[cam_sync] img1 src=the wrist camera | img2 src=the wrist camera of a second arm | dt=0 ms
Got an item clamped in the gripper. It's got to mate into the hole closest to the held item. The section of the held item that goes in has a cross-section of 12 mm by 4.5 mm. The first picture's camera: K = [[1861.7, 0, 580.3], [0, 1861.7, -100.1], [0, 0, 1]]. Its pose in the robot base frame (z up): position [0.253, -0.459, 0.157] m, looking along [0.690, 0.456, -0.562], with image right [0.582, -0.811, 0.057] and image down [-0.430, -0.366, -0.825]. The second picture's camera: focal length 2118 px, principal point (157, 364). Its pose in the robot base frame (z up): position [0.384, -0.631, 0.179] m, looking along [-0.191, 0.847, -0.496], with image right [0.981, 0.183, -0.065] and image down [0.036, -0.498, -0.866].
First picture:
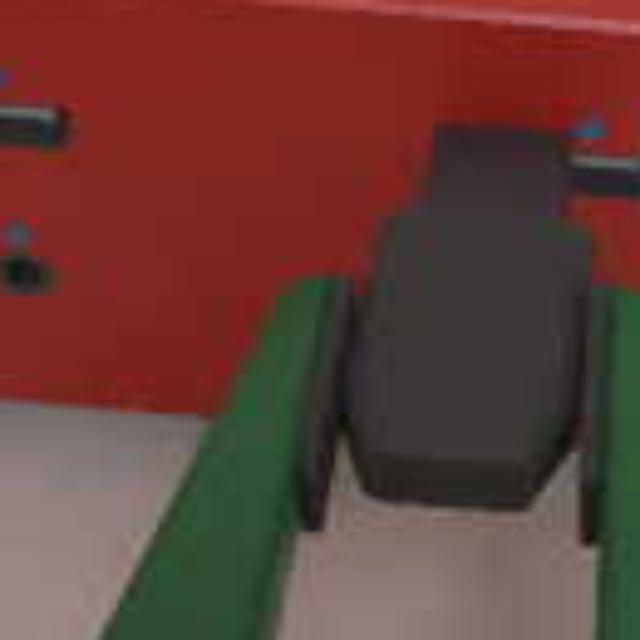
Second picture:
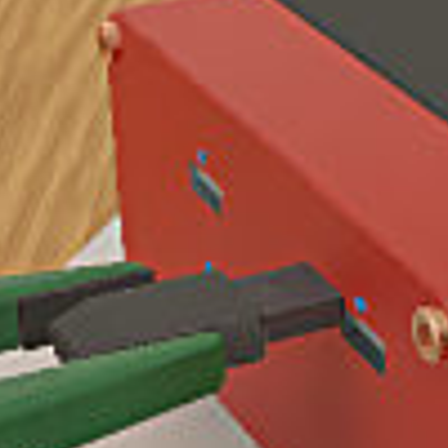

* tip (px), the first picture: (505, 145)
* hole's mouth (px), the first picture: (587, 174)
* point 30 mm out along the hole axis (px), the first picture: (563, 442)
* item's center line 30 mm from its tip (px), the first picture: (457, 417)
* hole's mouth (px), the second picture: (362, 340)
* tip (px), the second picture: (326, 292)
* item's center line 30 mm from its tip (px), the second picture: (110, 345)
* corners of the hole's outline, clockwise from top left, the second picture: (340, 302), (384, 343), (384, 378), (341, 336)
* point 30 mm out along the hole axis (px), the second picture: (146, 394)
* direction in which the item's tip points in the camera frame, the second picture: [0.94, -0.23, 0.26]
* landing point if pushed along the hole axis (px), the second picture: (337, 289)
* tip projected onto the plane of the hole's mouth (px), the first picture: (507, 133)
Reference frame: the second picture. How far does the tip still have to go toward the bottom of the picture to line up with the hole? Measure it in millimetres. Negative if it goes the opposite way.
7.2
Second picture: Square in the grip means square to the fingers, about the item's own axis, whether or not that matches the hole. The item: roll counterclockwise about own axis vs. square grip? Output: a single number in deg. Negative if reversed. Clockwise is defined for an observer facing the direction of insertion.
0
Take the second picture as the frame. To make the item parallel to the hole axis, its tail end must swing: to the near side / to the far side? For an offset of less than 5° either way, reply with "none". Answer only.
none
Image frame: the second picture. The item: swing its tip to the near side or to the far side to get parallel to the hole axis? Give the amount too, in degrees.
far side, 1°
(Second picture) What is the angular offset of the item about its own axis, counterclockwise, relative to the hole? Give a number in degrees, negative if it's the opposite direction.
3
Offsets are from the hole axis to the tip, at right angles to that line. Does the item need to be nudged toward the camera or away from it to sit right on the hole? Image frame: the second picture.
Toward it
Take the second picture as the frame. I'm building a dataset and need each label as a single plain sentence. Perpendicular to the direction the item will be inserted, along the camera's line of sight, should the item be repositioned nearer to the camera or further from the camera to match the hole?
It should be repositioned nearer to the camera.
